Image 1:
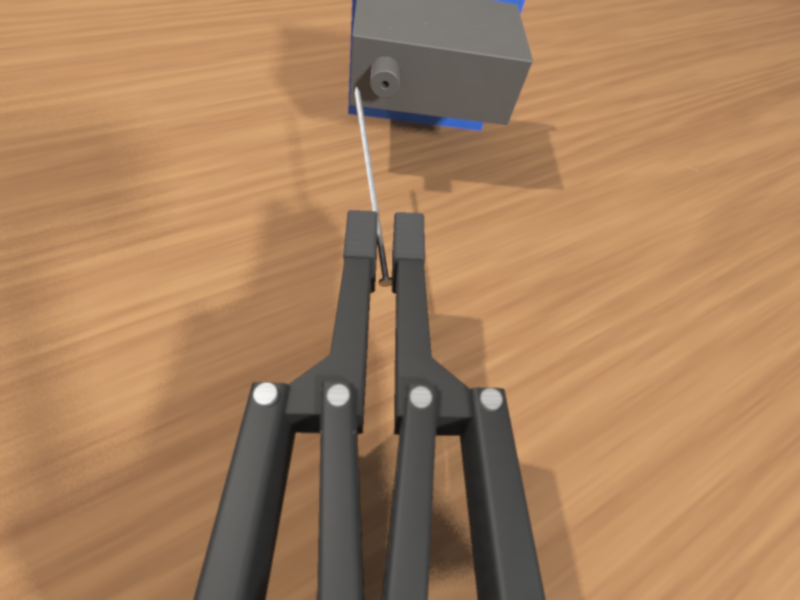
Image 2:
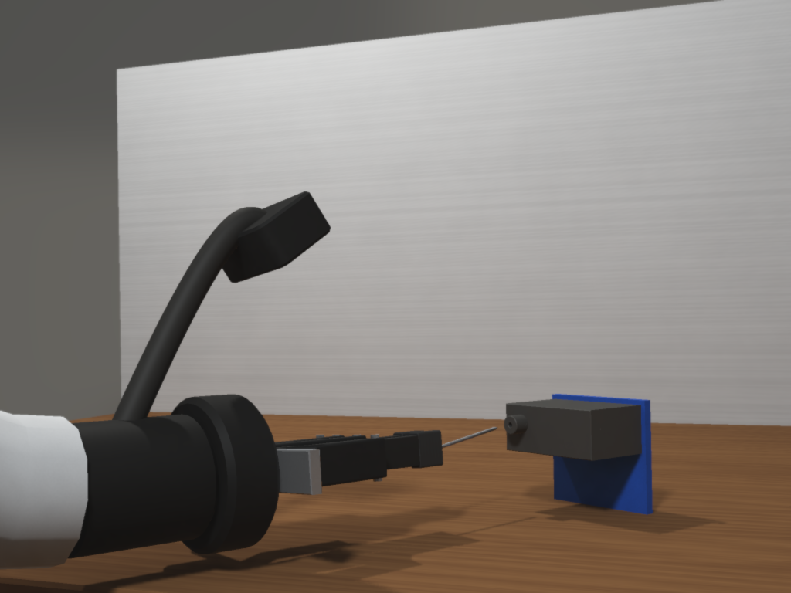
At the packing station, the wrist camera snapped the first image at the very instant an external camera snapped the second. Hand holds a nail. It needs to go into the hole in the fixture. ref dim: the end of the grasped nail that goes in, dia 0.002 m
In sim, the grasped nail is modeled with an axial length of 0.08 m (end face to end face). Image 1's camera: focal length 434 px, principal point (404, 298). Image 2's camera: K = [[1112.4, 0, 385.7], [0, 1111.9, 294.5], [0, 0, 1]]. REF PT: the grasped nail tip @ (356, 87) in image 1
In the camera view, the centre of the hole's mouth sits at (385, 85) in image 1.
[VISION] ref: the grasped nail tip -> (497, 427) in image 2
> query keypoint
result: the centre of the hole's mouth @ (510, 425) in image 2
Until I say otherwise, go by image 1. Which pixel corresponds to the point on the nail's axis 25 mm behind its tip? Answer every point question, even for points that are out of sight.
(364, 139)
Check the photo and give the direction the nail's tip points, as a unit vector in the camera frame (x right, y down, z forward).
[-0.15, -0.90, 0.41]
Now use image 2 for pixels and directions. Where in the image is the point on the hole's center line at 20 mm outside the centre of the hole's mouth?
(484, 427)
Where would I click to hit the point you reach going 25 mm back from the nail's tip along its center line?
(471, 436)
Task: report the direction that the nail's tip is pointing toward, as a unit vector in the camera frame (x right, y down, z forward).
[0.66, -0.11, 0.74]
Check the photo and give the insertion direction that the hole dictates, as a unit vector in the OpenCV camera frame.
[0.79, -0.01, 0.62]
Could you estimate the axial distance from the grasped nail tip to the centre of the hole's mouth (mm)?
0.2 mm
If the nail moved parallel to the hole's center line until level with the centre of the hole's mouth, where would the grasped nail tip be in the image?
(497, 427)
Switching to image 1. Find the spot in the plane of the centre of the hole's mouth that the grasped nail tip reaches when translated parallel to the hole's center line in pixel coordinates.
(356, 86)
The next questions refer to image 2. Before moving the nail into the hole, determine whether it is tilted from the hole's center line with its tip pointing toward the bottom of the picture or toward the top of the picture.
Up
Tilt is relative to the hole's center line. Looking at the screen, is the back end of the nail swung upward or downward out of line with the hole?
downward
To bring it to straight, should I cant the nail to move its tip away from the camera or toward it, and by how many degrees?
Tip toward the camera, 9°
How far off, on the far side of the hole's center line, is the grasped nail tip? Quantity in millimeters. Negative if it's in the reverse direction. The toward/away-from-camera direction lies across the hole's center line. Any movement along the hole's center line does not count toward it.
+10.4
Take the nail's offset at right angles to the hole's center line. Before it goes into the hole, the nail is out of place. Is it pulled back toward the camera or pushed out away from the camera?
Pushed out
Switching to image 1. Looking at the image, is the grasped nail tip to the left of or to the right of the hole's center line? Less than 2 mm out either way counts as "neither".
Left
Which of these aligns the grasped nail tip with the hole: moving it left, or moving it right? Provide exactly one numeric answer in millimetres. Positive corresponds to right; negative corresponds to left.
+10.2
